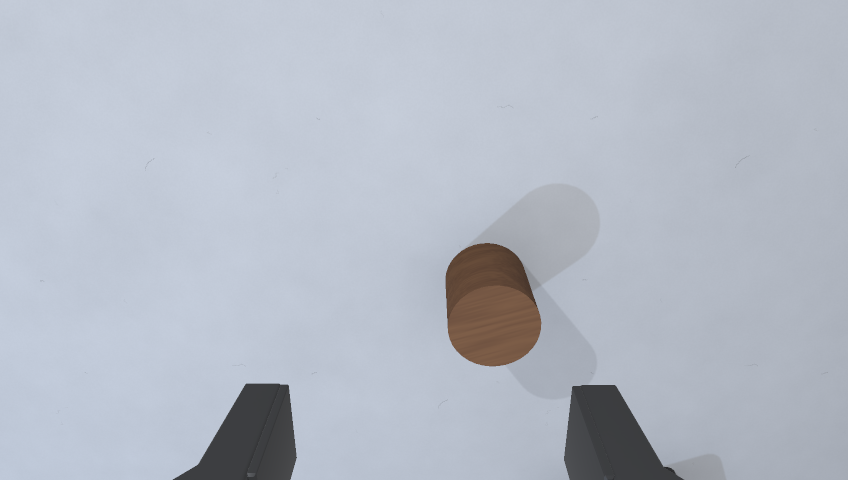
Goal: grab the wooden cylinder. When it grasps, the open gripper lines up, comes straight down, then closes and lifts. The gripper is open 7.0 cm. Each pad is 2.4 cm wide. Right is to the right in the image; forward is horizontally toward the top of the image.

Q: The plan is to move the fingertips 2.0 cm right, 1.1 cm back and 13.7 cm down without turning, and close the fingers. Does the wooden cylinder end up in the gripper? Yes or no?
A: No

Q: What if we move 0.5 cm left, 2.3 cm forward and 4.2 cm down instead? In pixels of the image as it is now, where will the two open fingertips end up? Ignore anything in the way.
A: (299, 268) and (527, 269)

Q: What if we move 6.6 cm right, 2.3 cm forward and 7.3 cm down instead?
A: (518, 233) and (717, 233)

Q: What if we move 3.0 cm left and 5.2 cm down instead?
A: (238, 317) and (445, 318)
